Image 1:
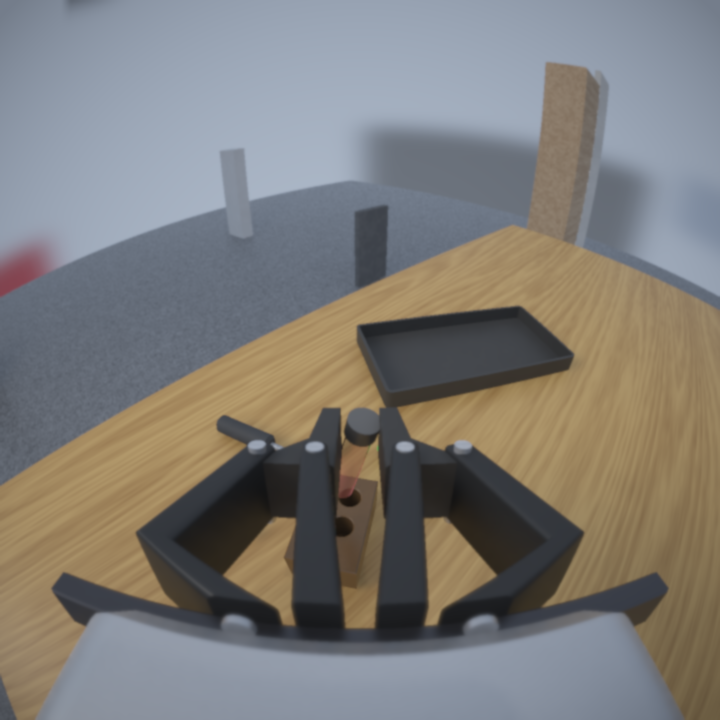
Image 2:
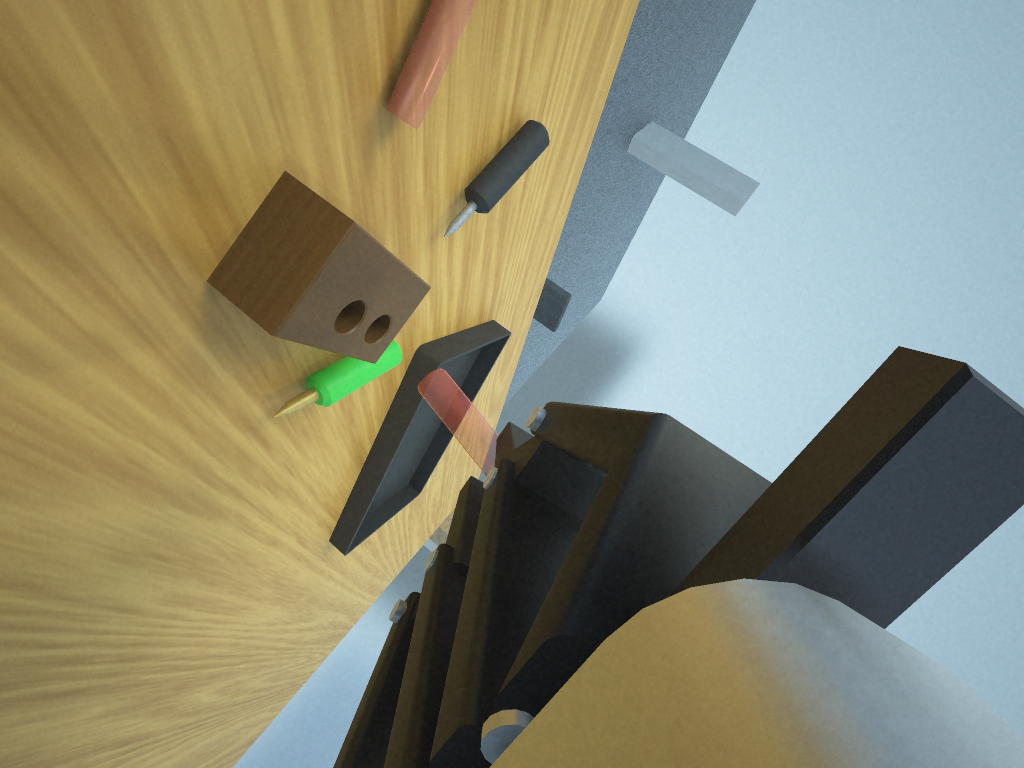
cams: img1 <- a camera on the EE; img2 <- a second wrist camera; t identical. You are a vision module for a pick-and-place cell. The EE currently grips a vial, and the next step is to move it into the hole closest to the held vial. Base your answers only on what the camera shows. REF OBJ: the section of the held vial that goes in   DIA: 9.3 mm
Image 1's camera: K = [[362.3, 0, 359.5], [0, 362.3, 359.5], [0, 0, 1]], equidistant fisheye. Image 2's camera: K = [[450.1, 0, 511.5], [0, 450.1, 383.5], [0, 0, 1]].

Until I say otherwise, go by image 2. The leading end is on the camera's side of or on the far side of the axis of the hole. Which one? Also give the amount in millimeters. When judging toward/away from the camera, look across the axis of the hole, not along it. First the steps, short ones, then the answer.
Image 2: leading end at (430, 378), hole at (351, 318)
Image 1: leading end at (341, 489), hole at (341, 526)
Let g be the gap along the axis, d the offset away from image 2's camera, and s the offset downward in image 2
s ≈ -0.4 mm
In image 2 it looks 25.8 mm out along the axis: 0.86 g + 0.52 d = 25.8
In image 1 it looks 15.4 mm out along the axis: 0.45 g + 0.8 d - 0.4 s = 15.4
Solving: g = 28.0 mm, d = 3.3 mm
So: Far side, 3.3 mm
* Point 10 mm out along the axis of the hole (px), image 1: (340, 516)
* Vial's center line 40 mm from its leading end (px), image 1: (361, 429)
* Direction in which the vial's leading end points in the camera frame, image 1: [-0.21, 0.75, 0.63]
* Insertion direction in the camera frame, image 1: [0.00, 0.80, 0.60]
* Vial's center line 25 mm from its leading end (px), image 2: (486, 448)
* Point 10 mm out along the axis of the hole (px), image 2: (377, 338)
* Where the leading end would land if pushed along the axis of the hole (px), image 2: (357, 321)
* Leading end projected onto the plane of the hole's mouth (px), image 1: (343, 520)
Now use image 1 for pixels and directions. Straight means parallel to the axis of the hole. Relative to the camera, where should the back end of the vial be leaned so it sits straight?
Away from the camera
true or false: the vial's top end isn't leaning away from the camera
true
